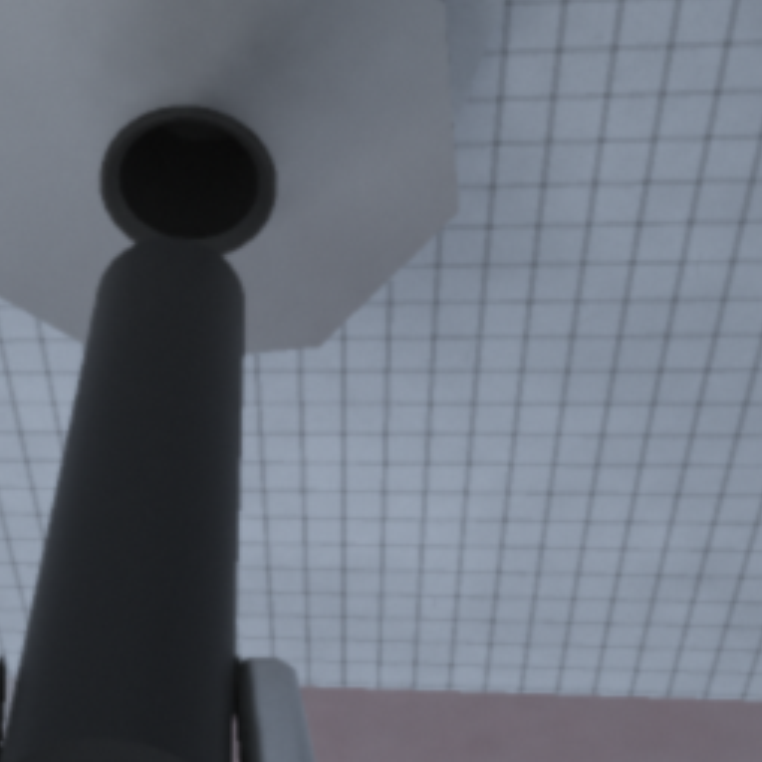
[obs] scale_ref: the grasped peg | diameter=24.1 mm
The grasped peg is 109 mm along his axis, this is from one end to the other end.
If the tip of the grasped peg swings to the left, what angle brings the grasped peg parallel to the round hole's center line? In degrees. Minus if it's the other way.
-1
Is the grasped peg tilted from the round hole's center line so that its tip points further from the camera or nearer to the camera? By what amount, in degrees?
11° further
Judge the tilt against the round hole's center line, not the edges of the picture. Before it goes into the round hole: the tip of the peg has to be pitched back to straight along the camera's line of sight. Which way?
Toward the lens
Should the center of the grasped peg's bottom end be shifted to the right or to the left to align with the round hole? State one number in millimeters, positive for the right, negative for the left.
0
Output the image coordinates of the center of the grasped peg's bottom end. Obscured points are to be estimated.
(170, 305)
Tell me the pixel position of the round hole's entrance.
(187, 188)
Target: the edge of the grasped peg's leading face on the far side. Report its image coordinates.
(160, 369)
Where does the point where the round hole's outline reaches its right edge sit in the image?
(257, 199)
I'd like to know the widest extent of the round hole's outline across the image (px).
141
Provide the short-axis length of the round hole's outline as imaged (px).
118
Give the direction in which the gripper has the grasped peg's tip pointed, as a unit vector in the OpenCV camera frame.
[0.08, -0.58, 0.81]
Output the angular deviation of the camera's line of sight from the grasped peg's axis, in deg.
28
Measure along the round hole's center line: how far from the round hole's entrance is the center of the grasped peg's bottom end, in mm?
32 mm
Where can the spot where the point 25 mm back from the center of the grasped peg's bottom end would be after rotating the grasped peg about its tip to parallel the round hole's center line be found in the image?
(154, 412)
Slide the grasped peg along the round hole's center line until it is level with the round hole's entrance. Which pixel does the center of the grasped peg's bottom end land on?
(188, 190)
